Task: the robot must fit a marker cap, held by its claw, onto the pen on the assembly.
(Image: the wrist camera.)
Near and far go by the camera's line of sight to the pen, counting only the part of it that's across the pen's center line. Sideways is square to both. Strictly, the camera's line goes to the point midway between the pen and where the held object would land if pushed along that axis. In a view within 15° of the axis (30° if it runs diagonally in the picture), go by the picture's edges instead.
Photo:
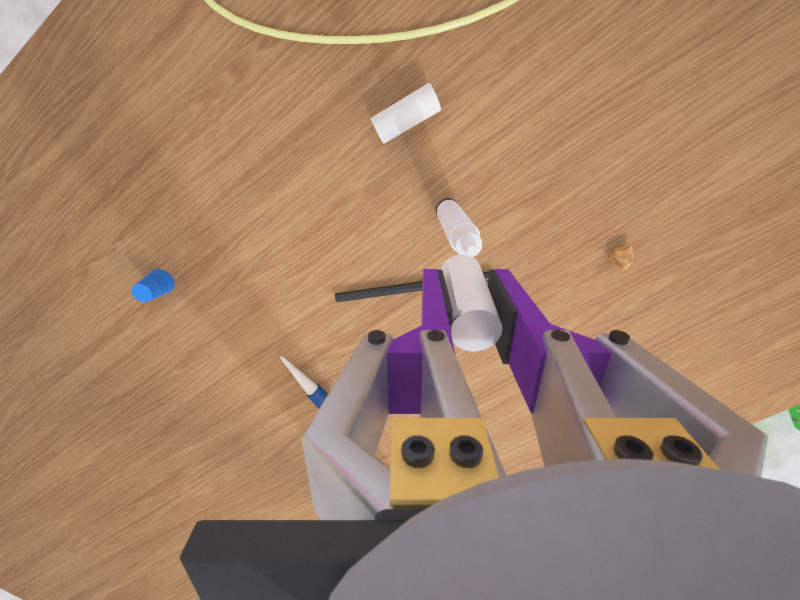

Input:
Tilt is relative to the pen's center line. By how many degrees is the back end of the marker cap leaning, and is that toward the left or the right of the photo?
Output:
4°, toward the left.

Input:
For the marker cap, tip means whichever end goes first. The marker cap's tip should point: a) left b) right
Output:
a

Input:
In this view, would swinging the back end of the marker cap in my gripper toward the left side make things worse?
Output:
Yes

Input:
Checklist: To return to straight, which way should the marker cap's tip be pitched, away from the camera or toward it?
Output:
The tip should be pitched 7° away from the camera.

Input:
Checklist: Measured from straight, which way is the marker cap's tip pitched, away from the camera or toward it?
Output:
The tip is pitched 7° toward the camera.

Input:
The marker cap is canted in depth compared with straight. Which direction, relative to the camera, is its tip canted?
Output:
Toward the camera

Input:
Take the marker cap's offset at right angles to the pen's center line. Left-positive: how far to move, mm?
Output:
-9 mm

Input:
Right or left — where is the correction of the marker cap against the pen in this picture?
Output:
Right

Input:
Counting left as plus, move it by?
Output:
-9 mm
